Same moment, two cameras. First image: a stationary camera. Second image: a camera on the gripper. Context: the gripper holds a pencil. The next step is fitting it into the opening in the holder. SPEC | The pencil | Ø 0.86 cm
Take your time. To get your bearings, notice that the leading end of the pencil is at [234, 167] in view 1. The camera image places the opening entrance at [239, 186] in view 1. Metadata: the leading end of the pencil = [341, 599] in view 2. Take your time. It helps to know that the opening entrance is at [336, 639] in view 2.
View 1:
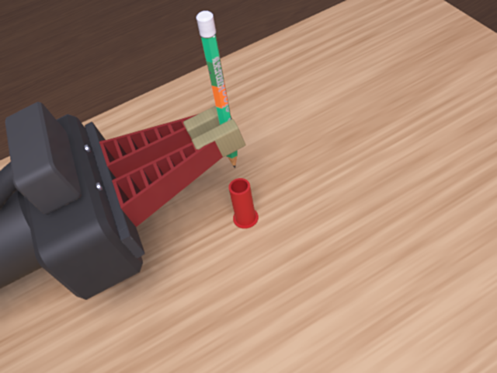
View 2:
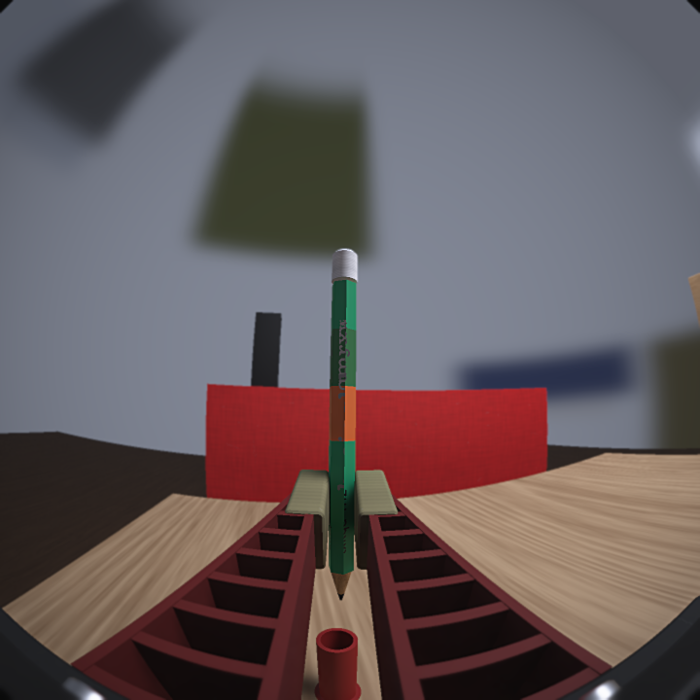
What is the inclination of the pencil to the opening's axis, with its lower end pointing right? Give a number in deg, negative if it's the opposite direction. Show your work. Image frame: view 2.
Lower end at [341, 599]
50 mm back along its center line: [341, 466]
If it were straight, that would be at [341, 466]
The difference has a component of 0.4 px right
At about 3.27 px/mm, that's 0.4 / 3.27 = 0.1 mm
Its rear end leans asin(0.1 / 50) = 0° that way
Answer: 0
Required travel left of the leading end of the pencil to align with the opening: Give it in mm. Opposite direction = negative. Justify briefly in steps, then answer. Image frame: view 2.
Lower end at [341, 599], opening at [336, 639]
Gap along the axis ≈ 21.8 mm
Pushed straight in, it lands at [341, 641]
Its miss has a component of 4.2 px right
Scale that way ≈ 2.74 px/mm
Offset = 4.2 / 2.74 = 1.5 mm
Answer: 1.5
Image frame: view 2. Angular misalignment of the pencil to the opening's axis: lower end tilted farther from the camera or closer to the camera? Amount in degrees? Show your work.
If it were straight, the pencil would be seen about 54° from end-on
It's seen about 54° from end-on
Its rear end leans 54 - 54 = 0°
Answer: 0°
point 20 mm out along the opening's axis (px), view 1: [235, 167]
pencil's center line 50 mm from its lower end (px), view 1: [224, 113]
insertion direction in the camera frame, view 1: [0.11, 0.64, 0.76]
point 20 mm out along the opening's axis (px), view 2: [336, 602]
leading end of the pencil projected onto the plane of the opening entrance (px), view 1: [238, 188]
